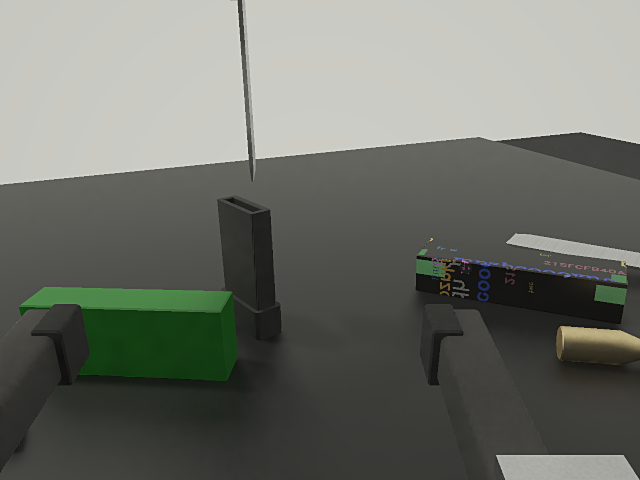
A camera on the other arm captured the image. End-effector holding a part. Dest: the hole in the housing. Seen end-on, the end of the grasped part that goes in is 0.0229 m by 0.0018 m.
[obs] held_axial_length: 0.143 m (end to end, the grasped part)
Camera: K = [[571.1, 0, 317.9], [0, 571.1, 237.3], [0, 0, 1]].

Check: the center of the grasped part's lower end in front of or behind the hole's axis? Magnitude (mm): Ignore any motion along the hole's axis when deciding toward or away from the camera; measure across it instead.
8.4 mm behind
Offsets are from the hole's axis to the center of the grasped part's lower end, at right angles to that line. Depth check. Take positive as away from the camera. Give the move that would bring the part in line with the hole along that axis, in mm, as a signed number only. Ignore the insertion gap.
-8.4
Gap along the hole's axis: 10.6 mm
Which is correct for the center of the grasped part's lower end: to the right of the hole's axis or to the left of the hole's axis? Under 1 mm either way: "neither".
Right
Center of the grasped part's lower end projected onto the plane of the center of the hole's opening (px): (255, 198)
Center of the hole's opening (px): (242, 204)
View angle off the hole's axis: 74°
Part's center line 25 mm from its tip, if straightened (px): (249, 121)
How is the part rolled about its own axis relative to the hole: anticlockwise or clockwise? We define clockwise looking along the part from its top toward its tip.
Clockwise
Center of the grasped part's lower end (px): (253, 176)
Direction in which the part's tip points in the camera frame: [0.03, 0.94, 0.34]
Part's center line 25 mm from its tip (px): (249, 121)
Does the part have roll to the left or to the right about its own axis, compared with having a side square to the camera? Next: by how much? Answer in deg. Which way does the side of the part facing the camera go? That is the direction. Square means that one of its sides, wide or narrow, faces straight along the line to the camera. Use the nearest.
3° left
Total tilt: 0°
